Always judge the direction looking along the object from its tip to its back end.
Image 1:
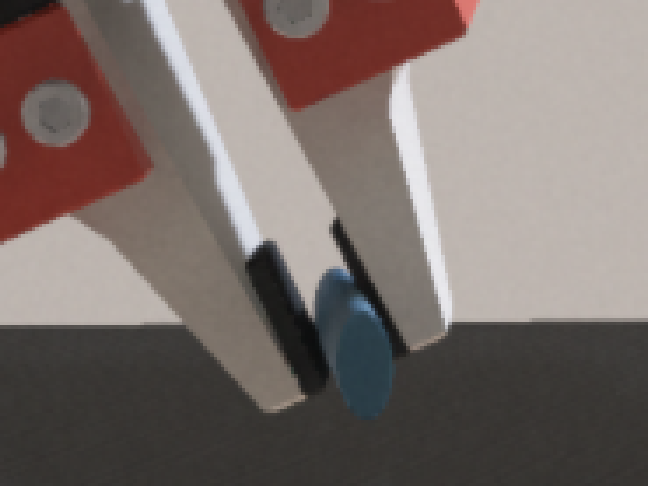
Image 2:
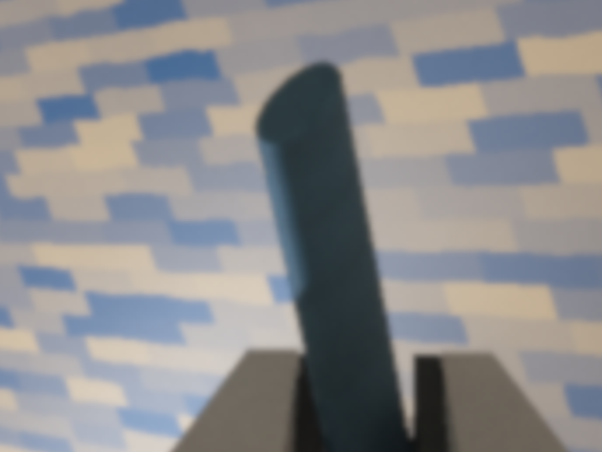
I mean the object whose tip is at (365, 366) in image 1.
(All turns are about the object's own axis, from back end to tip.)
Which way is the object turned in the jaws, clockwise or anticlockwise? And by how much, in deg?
21° clockwise
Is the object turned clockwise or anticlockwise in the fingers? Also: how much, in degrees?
21° clockwise
